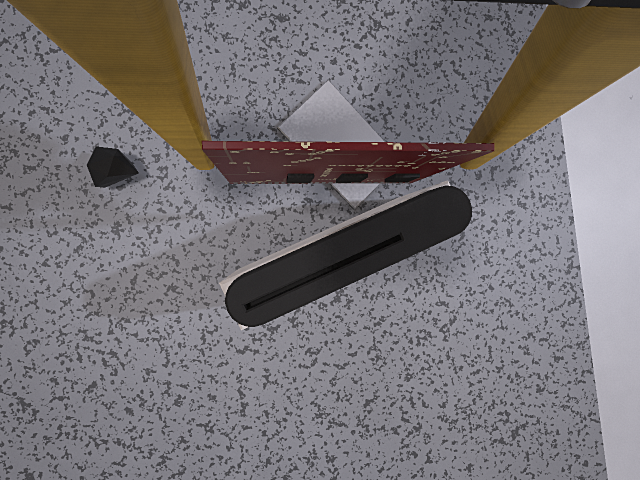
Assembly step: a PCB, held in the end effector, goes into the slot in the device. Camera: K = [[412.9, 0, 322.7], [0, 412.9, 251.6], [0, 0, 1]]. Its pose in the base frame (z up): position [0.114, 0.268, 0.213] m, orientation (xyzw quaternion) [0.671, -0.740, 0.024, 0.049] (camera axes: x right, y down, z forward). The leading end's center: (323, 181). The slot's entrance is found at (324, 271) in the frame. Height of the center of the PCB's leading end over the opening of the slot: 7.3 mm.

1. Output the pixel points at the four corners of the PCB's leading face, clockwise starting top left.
(232, 178), (408, 178), (408, 183), (233, 184)
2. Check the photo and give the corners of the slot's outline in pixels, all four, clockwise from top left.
(245, 304), (398, 234), (401, 240), (247, 310)
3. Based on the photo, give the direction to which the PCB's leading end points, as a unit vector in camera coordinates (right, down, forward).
[-0.12, -0.04, 0.99]
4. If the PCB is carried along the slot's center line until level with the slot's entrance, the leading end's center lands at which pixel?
(320, 184)
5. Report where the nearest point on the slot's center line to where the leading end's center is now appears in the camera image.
(327, 273)
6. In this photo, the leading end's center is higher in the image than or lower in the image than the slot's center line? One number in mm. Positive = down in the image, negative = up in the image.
-28.4
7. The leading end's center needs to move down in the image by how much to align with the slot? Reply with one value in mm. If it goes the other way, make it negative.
28.4
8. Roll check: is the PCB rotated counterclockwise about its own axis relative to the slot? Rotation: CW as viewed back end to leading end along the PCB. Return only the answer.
no
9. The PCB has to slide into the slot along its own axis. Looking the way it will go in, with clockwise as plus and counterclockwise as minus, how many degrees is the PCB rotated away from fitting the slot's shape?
+23°
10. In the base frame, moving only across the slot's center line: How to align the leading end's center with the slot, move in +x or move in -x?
-x
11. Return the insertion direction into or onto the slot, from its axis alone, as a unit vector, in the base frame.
[0.00, 0.00, -1.00]
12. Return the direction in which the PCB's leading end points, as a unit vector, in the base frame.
[0.01, 0.01, -1.00]
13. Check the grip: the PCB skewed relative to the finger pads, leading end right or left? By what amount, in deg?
1° left
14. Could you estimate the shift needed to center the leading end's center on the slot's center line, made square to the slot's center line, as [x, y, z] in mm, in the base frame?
[-28.4, 1.5, 0.0]
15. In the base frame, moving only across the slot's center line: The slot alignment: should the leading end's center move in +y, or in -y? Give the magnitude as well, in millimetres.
1.5 mm +y
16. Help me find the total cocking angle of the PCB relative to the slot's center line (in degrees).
1
